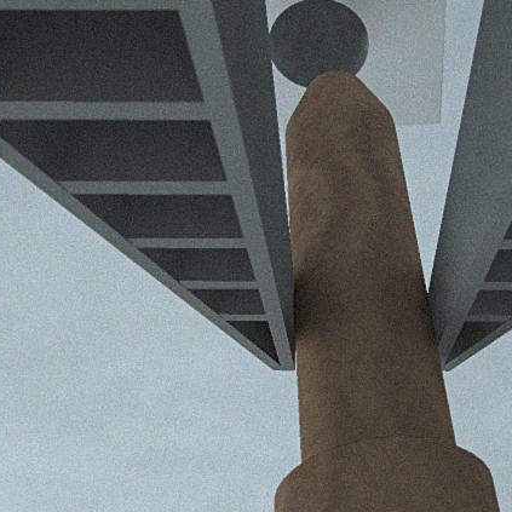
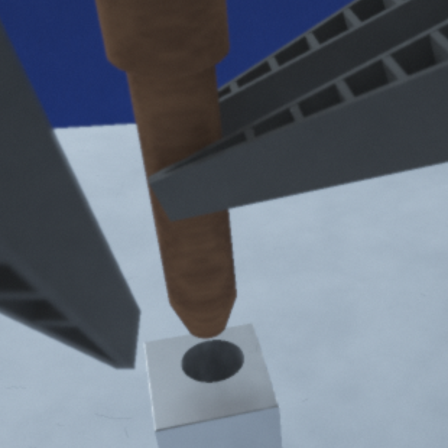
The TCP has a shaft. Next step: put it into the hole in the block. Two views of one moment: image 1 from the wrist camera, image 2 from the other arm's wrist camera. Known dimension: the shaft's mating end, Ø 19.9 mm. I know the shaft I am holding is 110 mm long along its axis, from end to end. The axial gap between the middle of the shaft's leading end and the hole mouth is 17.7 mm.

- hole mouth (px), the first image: x=318, y=45
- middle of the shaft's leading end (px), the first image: x=335, y=98
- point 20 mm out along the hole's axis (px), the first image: x=318, y=104
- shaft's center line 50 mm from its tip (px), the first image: x=359, y=293
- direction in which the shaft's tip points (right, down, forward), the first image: [-0.07, -0.76, 0.65]
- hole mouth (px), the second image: x=212, y=360
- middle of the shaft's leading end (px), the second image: x=207, y=325
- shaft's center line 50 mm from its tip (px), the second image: x=187, y=182
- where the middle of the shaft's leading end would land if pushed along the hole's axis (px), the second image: x=213, y=367
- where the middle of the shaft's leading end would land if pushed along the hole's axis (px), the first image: x=335, y=46
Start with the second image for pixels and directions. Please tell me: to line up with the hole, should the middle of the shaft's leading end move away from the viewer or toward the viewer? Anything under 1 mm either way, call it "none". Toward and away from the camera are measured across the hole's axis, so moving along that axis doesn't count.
away
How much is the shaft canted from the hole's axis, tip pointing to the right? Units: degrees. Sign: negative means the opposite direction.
0
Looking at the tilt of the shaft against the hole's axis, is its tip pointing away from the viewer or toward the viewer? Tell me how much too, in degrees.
away, 3°
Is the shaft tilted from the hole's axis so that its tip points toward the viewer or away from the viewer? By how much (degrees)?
away, 3°
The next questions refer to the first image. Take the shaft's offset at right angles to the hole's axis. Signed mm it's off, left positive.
-3.3 mm
